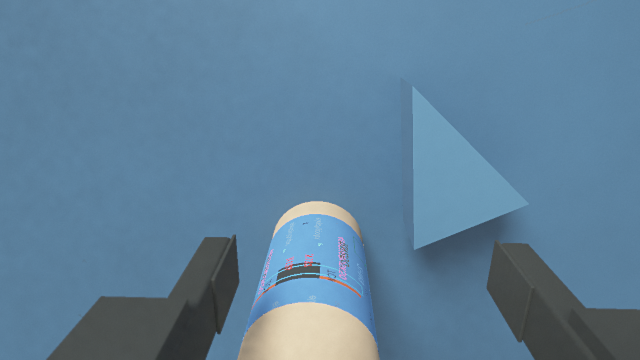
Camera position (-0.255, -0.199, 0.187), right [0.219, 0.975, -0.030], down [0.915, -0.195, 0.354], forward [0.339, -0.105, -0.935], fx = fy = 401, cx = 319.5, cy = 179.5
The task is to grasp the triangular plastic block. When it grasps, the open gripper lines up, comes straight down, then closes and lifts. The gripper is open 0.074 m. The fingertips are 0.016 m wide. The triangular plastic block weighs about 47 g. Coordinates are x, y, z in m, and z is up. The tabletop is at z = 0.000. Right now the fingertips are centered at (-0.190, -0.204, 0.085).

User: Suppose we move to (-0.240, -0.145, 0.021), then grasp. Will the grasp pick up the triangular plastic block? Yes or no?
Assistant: No

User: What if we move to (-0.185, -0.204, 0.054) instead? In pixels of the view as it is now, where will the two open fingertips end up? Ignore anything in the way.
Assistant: (260, 224) and (459, 228)

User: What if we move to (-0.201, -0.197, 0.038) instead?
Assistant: (274, 168) and (463, 171)
